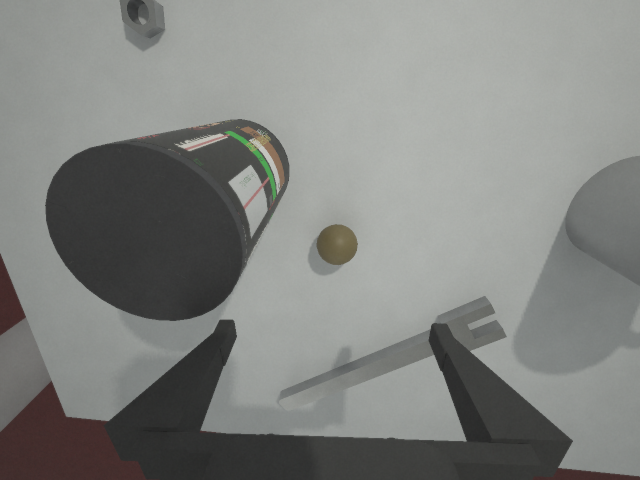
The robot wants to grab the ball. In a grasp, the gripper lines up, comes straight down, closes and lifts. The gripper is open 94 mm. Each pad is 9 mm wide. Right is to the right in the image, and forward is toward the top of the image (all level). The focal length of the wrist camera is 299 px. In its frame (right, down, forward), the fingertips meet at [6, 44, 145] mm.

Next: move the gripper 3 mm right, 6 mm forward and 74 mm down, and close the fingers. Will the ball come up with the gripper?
No

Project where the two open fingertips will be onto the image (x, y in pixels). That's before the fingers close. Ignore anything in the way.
[269, 249] and [404, 250]

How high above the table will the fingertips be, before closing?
25 mm

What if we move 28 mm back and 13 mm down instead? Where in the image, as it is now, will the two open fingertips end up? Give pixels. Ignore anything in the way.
[248, 350] and [415, 354]

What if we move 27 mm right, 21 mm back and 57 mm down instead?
[302, 296] and [440, 298]

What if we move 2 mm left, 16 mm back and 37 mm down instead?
[253, 307] and [405, 309]

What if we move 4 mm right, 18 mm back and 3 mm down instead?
[250, 351] and [431, 355]
